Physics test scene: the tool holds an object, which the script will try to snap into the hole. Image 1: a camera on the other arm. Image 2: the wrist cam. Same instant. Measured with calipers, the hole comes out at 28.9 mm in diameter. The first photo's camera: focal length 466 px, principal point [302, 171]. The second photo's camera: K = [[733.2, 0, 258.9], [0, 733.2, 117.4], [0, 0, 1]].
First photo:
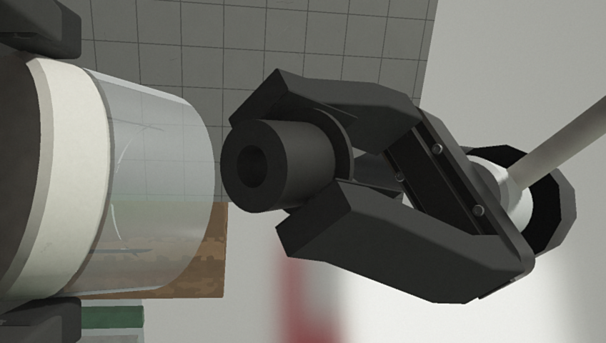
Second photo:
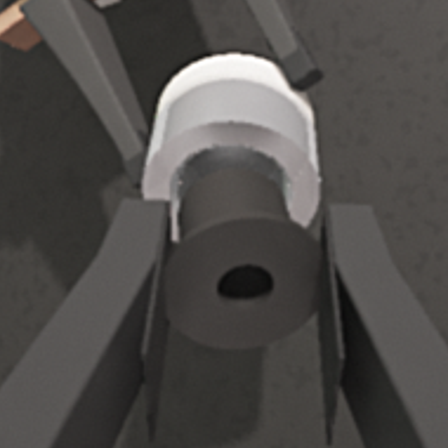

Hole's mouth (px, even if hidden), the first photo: [149, 189]
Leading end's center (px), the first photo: [251, 166]
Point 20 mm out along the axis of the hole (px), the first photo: [215, 196]
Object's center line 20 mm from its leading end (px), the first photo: [299, 163]
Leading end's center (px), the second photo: [232, 215]
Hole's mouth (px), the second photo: [231, 193]
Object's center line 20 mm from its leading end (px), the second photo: [243, 275]
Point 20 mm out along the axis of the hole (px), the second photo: [228, 249]
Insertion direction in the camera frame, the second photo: [0.00, -0.56, 0.83]
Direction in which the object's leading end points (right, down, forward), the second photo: [-0.14, -0.48, 0.87]
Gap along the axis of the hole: 22.6 mm
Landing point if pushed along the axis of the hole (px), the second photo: [235, 153]
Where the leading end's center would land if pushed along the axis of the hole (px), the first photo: [179, 153]
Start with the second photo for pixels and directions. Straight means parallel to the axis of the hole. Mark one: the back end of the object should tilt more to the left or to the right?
left
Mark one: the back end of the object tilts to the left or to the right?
right
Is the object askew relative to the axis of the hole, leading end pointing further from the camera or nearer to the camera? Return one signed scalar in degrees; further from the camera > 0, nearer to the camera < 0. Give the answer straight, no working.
+6
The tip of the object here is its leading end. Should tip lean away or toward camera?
toward
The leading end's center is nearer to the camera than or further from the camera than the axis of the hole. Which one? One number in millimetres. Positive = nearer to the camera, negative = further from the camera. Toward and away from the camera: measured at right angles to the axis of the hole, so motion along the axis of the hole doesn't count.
+12.9
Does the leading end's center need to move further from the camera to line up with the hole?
Yes
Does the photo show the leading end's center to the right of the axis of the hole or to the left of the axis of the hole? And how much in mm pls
Right, 0.6 mm
